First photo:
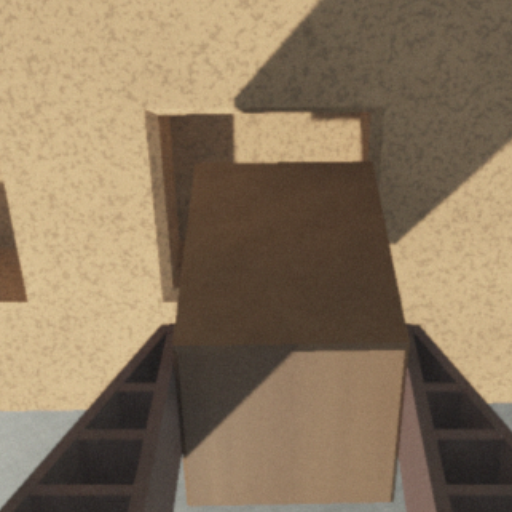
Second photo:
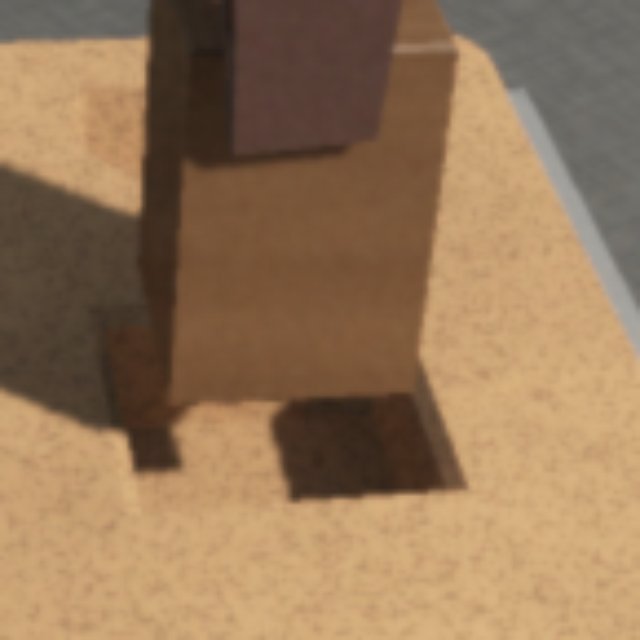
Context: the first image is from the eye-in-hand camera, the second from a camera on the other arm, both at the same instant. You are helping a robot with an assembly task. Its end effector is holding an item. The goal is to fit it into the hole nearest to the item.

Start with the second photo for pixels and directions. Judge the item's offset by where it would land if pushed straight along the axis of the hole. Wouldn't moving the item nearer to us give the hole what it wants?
Yes
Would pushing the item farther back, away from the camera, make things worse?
Yes
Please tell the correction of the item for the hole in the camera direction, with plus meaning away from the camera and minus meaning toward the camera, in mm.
-3.1 mm
